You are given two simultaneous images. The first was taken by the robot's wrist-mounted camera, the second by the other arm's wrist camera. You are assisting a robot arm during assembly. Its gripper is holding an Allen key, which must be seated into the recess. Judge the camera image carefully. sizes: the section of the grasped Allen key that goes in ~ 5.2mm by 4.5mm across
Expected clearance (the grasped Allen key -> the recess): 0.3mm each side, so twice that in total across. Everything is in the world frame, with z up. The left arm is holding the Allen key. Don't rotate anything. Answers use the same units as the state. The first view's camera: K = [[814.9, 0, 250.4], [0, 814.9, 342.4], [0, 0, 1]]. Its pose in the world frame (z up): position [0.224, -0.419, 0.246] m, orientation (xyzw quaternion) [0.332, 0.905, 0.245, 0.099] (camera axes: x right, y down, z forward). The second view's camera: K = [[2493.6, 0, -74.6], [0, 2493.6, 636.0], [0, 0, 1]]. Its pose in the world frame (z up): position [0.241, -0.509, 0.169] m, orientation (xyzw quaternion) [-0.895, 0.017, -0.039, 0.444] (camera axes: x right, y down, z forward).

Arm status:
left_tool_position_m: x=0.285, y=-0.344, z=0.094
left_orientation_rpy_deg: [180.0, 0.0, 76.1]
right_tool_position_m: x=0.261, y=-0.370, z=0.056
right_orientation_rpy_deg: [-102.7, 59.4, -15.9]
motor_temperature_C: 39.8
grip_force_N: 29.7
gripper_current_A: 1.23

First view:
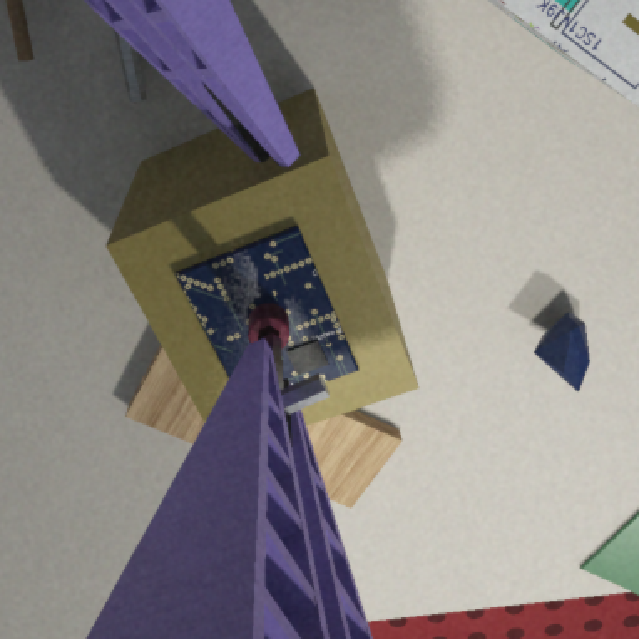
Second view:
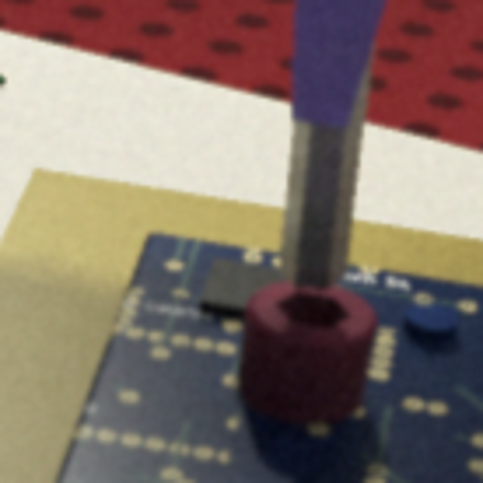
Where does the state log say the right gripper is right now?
x=0.261, y=-0.370, z=0.056

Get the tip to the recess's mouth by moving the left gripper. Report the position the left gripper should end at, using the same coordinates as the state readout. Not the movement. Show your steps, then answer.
Now at x=0.285, y=-0.344, z=0.094
Move by x=0.000, y=-0.001, z=-0.003
x: 0.285 + 0.000 = 0.285
y: -0.344 - 0.001 = -0.345
z: 0.094 - 0.003 = 0.091
Final answer: x=0.285, y=-0.345, z=0.091

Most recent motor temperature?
39.8 C
